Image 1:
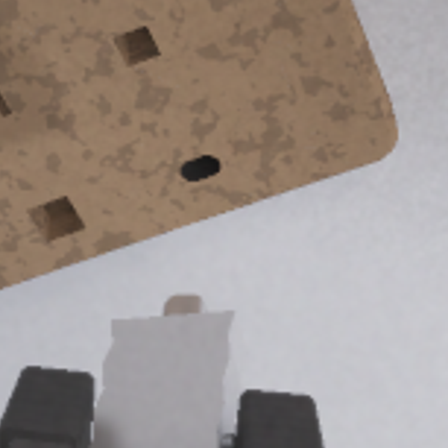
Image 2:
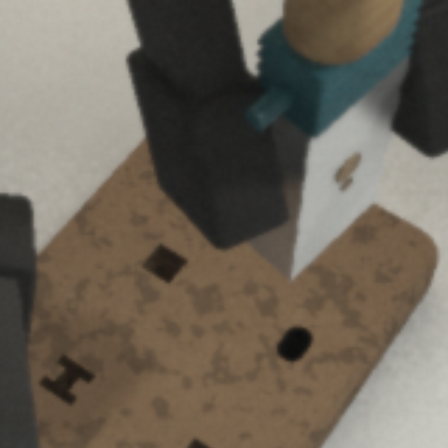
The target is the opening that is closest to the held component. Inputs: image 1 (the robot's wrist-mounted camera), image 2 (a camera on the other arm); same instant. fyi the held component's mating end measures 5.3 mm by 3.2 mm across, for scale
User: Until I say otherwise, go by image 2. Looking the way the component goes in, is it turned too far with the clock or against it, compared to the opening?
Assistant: With it
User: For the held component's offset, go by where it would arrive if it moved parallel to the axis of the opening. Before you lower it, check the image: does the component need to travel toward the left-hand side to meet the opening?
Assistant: No
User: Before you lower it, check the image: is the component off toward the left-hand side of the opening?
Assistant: Yes
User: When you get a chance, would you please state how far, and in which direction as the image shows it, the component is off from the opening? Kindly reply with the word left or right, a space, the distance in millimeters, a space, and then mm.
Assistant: left 1.1 mm
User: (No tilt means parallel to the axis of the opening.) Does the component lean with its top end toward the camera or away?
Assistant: toward
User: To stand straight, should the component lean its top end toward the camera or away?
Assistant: away
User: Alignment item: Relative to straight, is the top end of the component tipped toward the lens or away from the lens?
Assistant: The top end is tipped 8° toward the lens.
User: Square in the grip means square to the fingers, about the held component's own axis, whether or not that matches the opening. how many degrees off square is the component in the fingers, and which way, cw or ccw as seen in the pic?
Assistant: 18° ccw
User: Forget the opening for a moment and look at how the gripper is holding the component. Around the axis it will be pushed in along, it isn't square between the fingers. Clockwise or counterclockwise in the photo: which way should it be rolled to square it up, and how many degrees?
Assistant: clockwise, 18 degrees
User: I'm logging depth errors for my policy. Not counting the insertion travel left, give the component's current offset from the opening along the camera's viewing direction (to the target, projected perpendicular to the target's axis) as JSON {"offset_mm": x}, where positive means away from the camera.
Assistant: {"offset_mm": -1.7}
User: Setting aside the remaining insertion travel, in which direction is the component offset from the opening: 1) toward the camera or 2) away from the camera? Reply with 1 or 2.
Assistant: 1
